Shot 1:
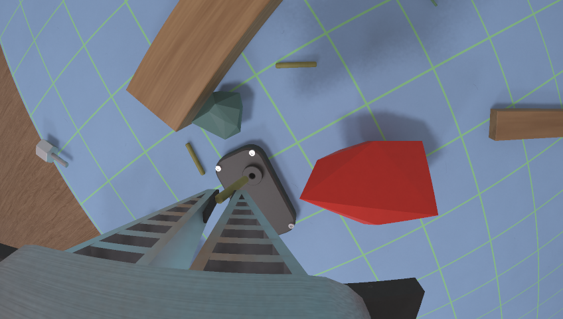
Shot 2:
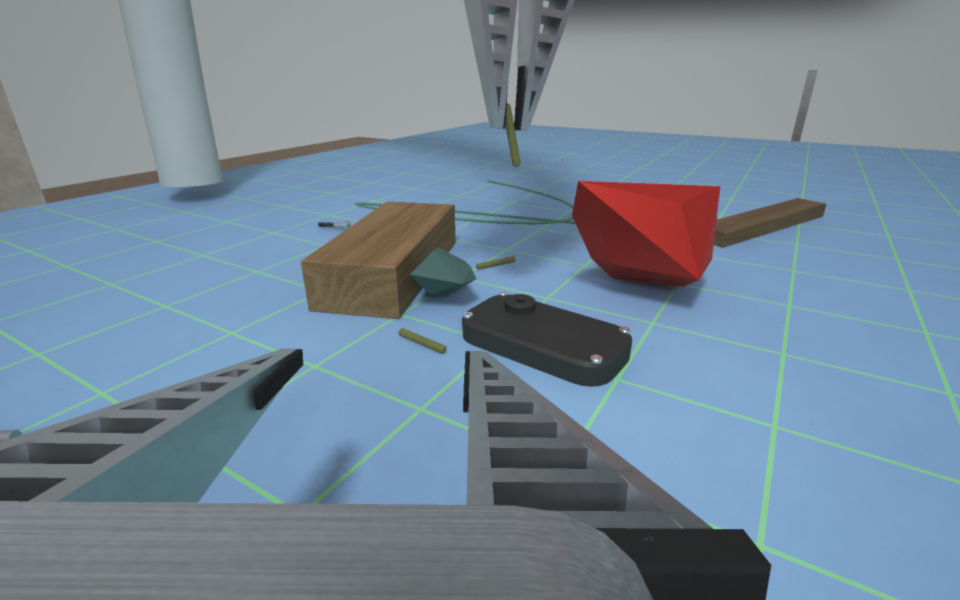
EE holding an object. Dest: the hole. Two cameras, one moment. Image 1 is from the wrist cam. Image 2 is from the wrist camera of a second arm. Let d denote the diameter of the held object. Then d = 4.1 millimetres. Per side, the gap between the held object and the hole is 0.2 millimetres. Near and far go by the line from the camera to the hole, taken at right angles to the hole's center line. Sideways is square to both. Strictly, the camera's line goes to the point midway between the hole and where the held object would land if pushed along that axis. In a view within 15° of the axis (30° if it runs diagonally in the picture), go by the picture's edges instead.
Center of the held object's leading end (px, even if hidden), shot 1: x=245, y=179
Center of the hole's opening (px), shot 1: x=252, y=176
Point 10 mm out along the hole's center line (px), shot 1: x=249, y=181
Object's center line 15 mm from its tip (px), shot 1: x=232, y=189
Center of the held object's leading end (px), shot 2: x=516, y=166
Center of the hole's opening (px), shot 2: x=520, y=300
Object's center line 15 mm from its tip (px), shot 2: x=511, y=134
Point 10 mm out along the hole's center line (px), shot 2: x=520, y=281
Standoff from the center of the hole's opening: 59.7 mm
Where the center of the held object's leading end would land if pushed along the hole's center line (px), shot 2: x=513, y=280
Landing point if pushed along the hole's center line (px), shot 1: x=264, y=146
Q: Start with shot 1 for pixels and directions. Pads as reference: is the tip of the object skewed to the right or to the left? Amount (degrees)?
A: Right, 19°
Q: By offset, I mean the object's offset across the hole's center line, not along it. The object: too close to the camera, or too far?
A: Too close
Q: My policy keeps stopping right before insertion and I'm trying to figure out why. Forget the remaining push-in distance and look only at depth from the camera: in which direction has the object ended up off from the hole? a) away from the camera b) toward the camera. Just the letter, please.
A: b
